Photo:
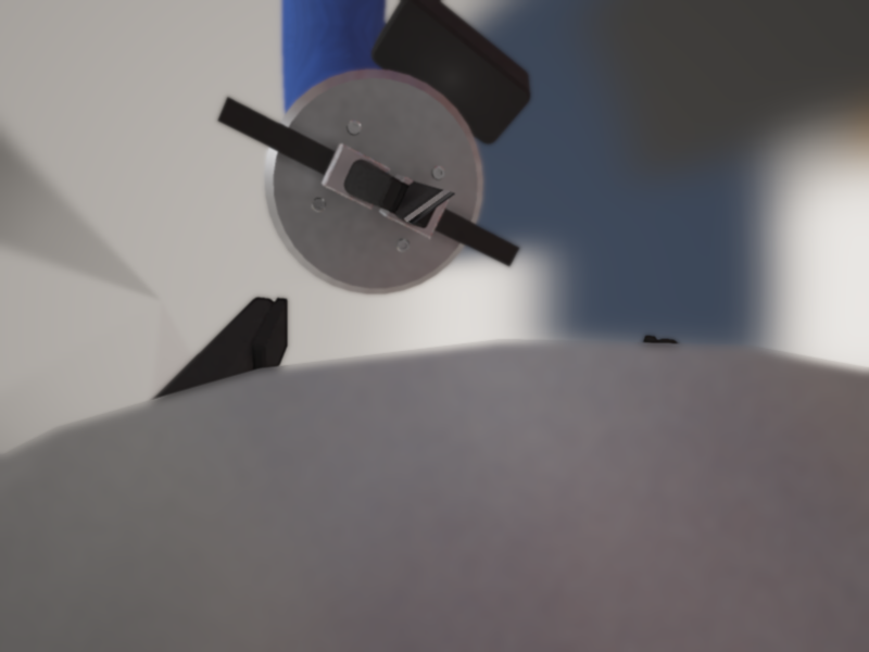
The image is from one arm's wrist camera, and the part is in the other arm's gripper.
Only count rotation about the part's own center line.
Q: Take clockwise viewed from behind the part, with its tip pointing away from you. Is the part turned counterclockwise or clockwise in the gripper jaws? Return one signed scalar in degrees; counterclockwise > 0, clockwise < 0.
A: 29
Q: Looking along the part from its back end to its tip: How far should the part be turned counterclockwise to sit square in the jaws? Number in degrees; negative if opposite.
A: -29
